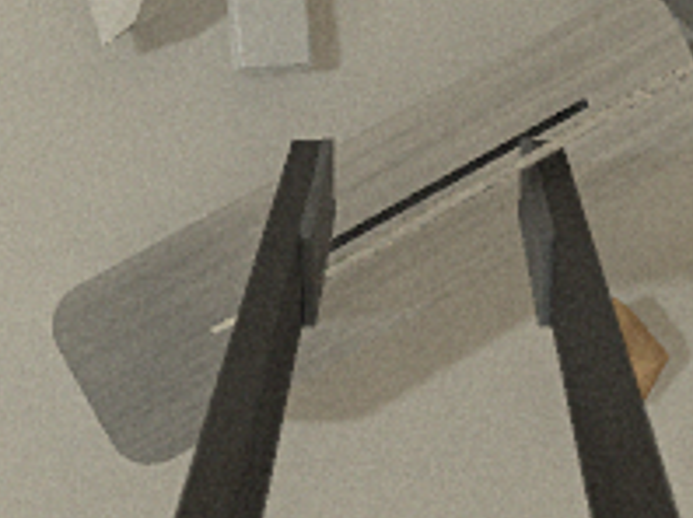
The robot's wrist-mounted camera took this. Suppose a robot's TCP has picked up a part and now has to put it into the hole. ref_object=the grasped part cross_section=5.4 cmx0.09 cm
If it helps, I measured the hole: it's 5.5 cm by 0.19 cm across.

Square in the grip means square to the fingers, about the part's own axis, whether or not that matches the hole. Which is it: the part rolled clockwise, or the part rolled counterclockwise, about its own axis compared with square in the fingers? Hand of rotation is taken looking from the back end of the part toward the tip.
Counterclockwise
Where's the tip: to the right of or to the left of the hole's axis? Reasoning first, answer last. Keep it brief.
Tip at (360, 248), hole at (456, 175)
Gap along the axis ≈ 8.4 mm
Pushed straight in, it lands at (350, 248)
Its miss has a component of 106.0 px left
Scale that way ≈ 5.76 px/mm
Offset = 106.0 / 5.76 = 18.4 mm
Answer: Left
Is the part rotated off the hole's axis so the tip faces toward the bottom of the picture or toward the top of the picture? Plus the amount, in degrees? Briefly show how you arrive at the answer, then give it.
Tip at (360, 248)
50 mm back along its center line: (453, 199)
If it were straight, that would be at (437, 240)
The difference has a component of 41.9 px toward the top of the picture
At about 8.12 px/mm, that's 41.9 / 8.12 = 5.2 mm
Its back end leans asin(5.2 / 50) = 6° that way, so its tip points toward the bottom of the picture
Answer: Down, 6°
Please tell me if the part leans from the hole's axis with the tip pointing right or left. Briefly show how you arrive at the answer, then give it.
Tip at (360, 248)
50 mm back along its center line: (453, 199)
If it were straight, that would be at (437, 240)
The difference has a component of 15.8 px right
At about 7.86 px/mm, that's 15.8 / 7.86 = 2.0 mm
Its back end leans asin(2.0 / 50) = 2° that way, so its tip points left
Answer: Left
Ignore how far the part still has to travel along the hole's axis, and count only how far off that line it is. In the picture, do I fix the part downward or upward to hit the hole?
Fix it upward in the picture.
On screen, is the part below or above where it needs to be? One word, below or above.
below
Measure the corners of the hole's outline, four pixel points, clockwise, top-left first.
(316, 247), (582, 98), (587, 107), (322, 257)
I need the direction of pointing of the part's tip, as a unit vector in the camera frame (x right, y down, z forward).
[-0.28, 0.16, 0.95]
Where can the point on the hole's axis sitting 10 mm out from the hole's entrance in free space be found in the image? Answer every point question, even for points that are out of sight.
(472, 171)
